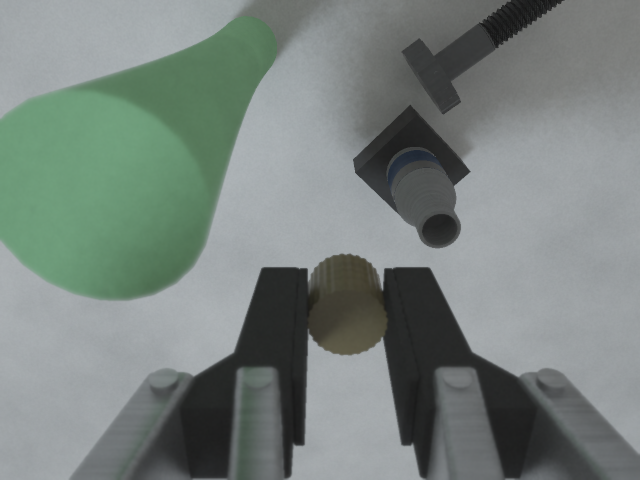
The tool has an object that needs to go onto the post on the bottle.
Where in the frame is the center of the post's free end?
(439, 229)

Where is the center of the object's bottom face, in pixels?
(344, 285)

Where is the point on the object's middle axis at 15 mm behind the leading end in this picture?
(347, 320)

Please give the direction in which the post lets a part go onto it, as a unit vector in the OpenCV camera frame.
[0.00, -0.45, 0.89]

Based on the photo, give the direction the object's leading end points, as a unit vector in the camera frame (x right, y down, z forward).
[0.00, -0.45, 0.89]

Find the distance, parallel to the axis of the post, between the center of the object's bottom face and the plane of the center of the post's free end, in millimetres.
13.8 mm

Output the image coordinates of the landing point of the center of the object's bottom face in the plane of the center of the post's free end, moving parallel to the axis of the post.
(342, 258)

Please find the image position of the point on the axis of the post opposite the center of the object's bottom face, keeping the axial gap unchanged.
(451, 254)

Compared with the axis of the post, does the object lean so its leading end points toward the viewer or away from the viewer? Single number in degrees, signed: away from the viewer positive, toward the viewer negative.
0.3

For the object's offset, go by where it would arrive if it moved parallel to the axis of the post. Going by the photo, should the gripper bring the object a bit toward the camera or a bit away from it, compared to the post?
A bit toward the camera, 1.1 mm.

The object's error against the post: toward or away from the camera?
Away

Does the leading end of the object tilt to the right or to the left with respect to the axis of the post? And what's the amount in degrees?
left, 0.1°
